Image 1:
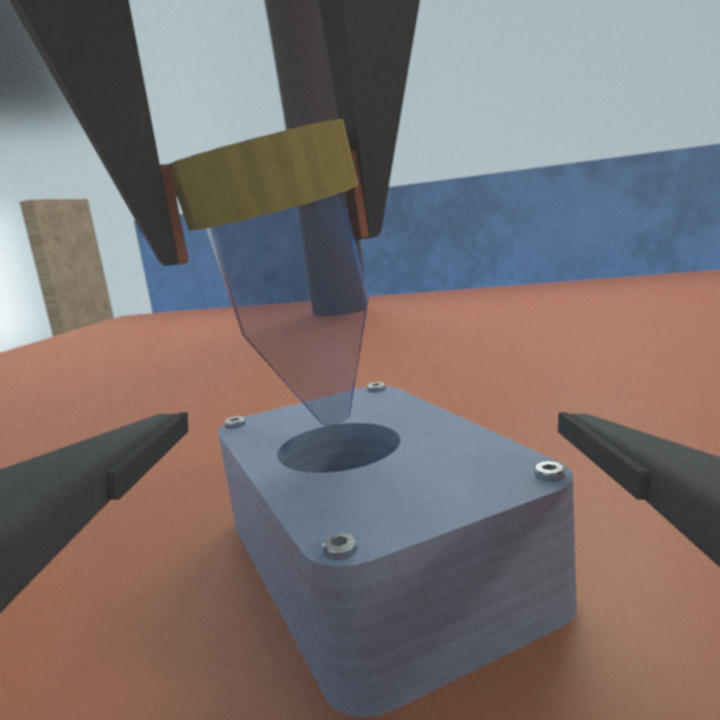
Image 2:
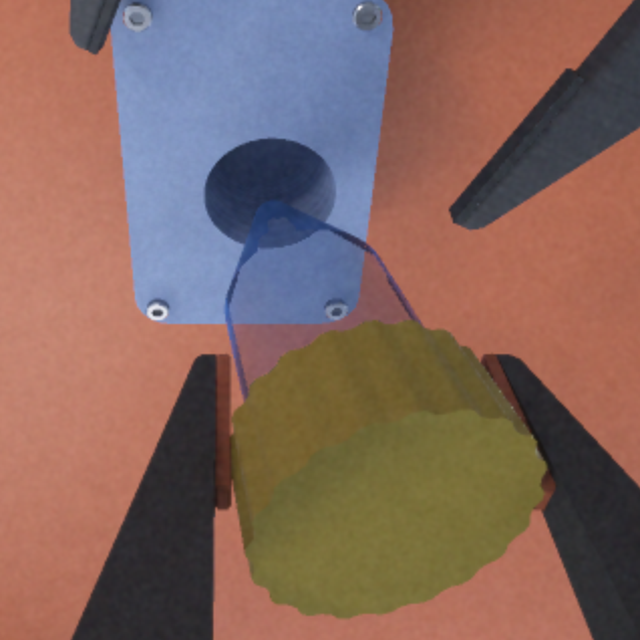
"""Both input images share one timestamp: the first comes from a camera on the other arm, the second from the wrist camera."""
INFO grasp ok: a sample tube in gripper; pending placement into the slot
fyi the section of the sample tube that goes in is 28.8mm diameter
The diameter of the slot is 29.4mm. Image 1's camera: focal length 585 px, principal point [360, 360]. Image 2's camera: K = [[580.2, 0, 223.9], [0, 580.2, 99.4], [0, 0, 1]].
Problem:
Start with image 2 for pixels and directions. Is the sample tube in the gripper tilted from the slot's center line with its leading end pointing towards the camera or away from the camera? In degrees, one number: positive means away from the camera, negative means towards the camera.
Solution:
1
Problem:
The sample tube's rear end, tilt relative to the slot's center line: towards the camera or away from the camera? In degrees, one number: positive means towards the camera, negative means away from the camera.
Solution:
1
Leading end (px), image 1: [335, 418]
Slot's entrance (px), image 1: [338, 445]
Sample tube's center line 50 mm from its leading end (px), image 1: [273, 205]
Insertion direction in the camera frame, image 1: [0.12, 0.96, 0.24]
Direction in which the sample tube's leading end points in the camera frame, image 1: [0.24, 0.91, 0.33]
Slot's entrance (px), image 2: [269, 195]
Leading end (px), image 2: [271, 214]
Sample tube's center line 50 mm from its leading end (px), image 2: [359, 426]
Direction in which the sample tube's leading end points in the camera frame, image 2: [-0.16, -0.38, 0.91]
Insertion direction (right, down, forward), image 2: [0.00, -0.43, 0.90]
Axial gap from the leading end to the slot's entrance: 6.8 mm
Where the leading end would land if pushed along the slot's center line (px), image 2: [269, 196]
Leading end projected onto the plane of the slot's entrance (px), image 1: [338, 445]
